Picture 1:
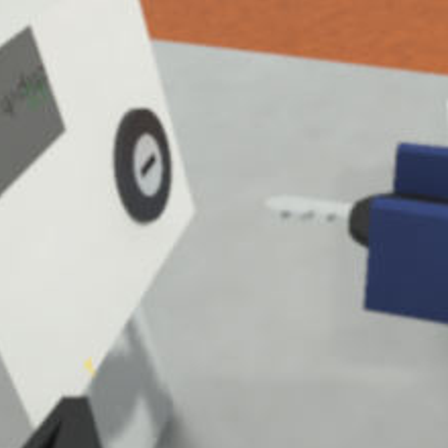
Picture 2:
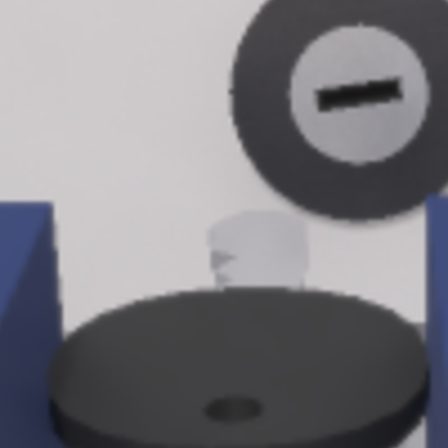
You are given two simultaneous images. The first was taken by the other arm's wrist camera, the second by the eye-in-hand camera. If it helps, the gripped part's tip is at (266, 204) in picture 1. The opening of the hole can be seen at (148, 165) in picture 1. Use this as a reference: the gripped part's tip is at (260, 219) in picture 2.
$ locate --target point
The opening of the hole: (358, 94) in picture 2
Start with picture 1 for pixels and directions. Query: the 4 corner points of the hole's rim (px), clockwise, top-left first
(153, 151), (156, 160), (142, 179), (139, 169)

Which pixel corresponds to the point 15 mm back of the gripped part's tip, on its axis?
(331, 213)

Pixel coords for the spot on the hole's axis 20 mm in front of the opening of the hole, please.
(227, 162)

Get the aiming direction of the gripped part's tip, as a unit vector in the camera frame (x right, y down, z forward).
[-0.97, -0.14, 0.18]

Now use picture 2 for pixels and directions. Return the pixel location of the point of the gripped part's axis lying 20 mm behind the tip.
(249, 308)

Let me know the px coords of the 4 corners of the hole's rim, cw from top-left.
(314, 89), (399, 76), (403, 99), (317, 112)

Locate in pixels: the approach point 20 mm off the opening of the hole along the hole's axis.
(359, 121)

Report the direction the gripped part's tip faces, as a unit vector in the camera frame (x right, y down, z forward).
[-0.03, -0.38, 0.93]

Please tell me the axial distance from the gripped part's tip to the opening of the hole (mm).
30.9 mm

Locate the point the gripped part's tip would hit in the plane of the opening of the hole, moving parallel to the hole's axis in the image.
(275, 162)

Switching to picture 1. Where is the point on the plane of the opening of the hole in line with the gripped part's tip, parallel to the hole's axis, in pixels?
(139, 207)

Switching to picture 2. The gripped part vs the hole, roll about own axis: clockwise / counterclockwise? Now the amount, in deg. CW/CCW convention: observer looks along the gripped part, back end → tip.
Clockwise, 8°

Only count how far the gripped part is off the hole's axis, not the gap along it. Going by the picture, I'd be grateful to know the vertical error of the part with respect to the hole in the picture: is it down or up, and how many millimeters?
Down, 7.1 mm

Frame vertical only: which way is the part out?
Toward the bottom

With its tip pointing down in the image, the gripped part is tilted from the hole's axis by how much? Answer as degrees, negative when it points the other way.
-9

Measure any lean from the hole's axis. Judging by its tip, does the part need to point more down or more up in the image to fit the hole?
down

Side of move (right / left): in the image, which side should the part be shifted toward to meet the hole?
Right

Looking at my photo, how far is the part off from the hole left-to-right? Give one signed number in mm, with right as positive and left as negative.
-8.9 mm

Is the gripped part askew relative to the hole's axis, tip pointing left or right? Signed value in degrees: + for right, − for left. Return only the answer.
0
